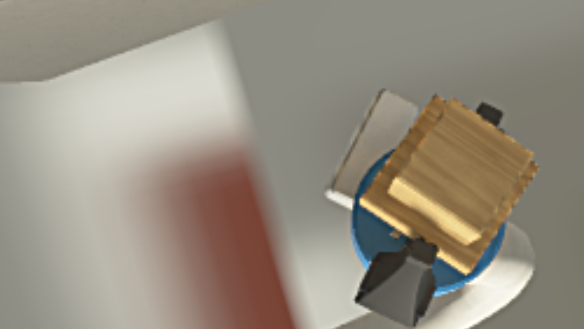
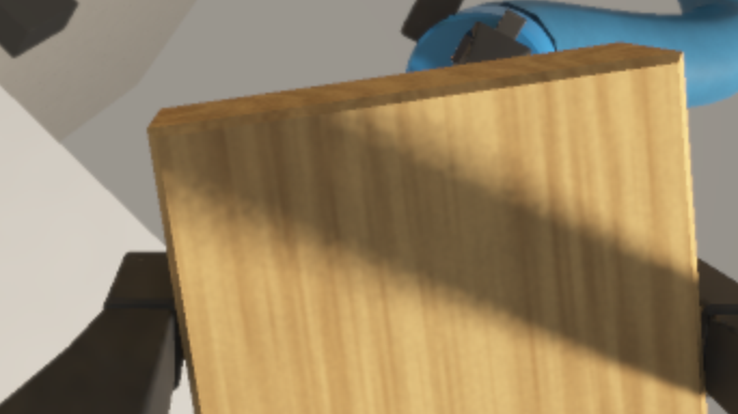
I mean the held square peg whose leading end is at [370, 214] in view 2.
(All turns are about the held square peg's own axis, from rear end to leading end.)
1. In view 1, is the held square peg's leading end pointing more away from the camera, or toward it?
Toward
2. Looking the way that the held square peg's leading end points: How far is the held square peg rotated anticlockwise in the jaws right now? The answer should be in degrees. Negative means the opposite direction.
9
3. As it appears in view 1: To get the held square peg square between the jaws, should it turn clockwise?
No
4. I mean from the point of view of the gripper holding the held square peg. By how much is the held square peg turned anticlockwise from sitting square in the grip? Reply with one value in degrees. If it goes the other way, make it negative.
9
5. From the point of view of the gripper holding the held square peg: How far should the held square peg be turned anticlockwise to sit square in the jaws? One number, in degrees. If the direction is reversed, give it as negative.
-9
